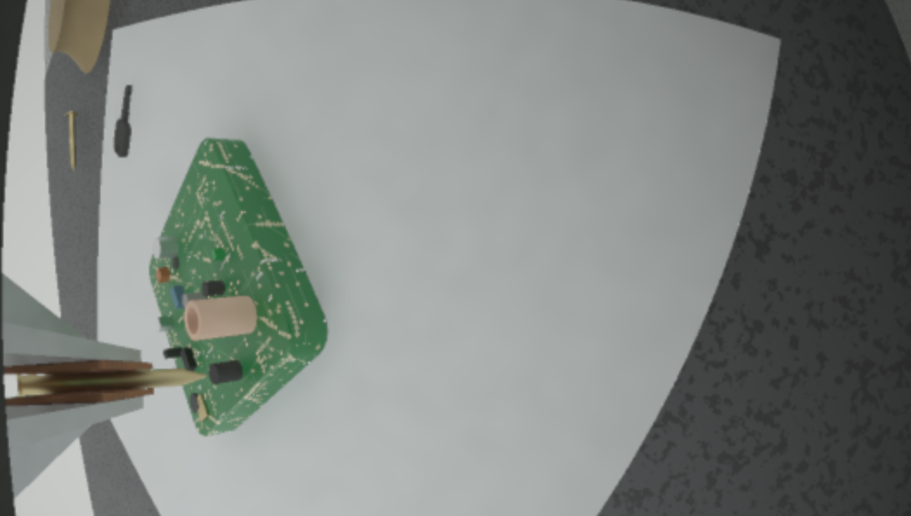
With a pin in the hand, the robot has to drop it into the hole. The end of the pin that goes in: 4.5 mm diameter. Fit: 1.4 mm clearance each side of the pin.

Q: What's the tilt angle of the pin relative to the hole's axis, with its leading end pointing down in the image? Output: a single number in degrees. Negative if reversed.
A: 6
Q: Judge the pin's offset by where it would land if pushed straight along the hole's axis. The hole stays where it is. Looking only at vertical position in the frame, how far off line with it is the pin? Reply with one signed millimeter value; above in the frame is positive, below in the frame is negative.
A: -14.7 mm
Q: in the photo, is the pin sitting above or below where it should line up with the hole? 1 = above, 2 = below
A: 2
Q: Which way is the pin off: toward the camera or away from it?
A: Toward the camera, 8.9 mm.
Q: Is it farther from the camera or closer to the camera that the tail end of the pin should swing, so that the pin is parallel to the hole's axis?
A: Closer
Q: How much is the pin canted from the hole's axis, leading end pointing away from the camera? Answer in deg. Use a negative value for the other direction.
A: -3
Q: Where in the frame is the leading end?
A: (205, 375)
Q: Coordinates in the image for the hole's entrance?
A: (192, 320)
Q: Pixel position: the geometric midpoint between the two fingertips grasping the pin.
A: (110, 380)
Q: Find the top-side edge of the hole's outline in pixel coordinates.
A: (190, 307)
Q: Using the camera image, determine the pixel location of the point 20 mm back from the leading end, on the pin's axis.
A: (127, 379)
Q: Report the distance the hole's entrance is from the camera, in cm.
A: 14.1 cm
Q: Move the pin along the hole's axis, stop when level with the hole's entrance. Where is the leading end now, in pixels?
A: (214, 374)
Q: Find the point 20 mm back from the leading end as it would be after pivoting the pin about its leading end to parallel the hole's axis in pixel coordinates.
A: (129, 388)
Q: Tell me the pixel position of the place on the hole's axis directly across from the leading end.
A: (184, 321)
